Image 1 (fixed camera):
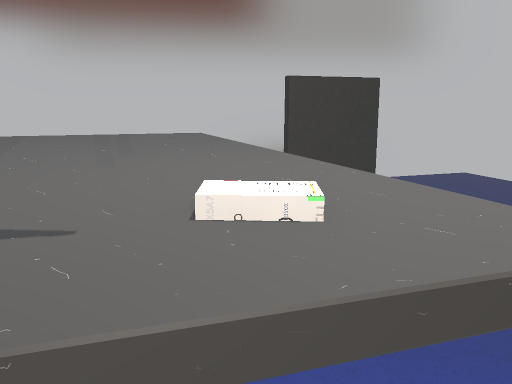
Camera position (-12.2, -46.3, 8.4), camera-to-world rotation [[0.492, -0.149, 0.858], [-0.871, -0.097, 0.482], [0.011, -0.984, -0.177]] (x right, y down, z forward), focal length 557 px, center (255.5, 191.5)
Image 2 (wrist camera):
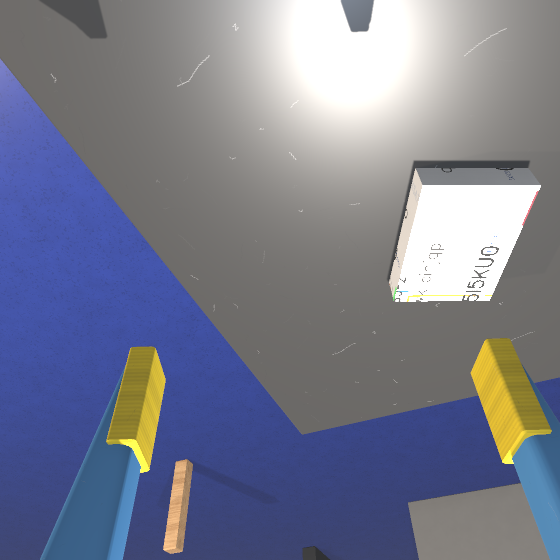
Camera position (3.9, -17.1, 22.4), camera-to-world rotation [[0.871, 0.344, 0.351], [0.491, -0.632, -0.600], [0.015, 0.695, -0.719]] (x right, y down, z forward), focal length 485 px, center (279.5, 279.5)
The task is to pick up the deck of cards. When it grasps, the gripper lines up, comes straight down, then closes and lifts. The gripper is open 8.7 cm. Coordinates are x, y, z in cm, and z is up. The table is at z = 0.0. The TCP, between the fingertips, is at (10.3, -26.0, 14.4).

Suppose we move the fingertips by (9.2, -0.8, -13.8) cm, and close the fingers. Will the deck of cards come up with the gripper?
No.

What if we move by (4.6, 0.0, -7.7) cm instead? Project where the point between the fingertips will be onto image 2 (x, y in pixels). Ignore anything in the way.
(397, 243)

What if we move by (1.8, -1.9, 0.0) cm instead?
(334, 408)
